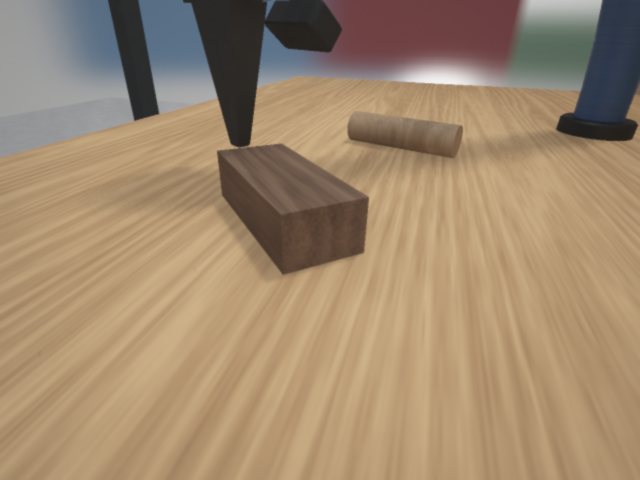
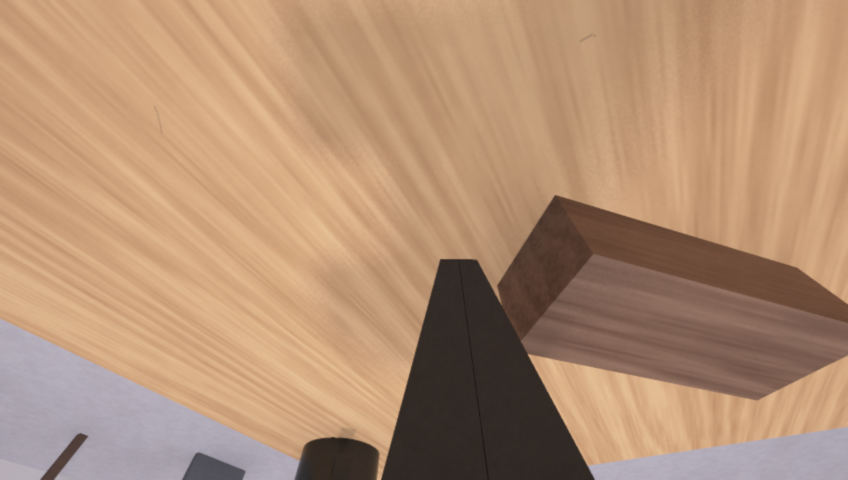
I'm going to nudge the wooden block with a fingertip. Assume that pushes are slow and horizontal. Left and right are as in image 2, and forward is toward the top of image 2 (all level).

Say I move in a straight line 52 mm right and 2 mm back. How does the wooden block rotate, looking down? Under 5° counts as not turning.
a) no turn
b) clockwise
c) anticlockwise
b
